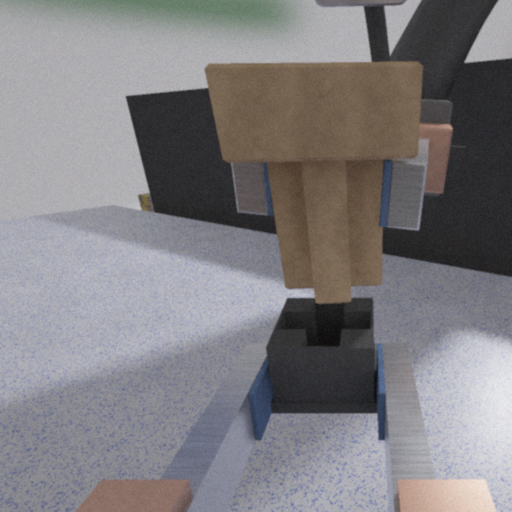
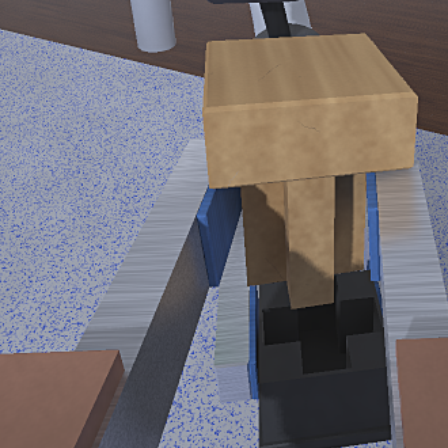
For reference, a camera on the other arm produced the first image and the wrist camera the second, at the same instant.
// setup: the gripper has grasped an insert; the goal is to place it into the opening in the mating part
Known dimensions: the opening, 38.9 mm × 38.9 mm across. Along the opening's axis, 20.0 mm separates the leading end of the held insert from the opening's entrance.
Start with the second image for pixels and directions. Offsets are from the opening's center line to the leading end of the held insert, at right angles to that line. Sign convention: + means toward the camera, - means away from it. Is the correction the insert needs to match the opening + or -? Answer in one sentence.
The correction is +.
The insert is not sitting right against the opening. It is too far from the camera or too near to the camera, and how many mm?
Too far from the camera, by 3.3 mm.
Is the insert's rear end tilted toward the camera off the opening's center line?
no
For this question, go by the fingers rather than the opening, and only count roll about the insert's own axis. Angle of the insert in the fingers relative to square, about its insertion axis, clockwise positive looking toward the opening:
-13°
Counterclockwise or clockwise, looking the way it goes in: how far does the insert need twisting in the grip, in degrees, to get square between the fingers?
clockwise, 13 degrees
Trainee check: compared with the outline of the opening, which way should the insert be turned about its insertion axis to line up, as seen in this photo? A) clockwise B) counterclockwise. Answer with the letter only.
A
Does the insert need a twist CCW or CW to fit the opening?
It needs a 4° twist CW.
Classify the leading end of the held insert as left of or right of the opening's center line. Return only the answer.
left
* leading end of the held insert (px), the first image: (334, 281)
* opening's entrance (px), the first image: (325, 320)
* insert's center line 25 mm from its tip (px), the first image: (330, 219)
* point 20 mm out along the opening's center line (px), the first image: (322, 277)
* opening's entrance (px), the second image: (321, 320)
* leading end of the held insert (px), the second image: (304, 267)
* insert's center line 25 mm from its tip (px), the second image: (302, 202)
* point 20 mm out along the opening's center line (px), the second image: (320, 273)
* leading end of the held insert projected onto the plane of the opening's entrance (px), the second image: (305, 313)
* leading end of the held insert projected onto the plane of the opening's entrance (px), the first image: (336, 324)
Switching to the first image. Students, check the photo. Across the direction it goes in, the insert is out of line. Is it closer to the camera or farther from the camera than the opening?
Closer
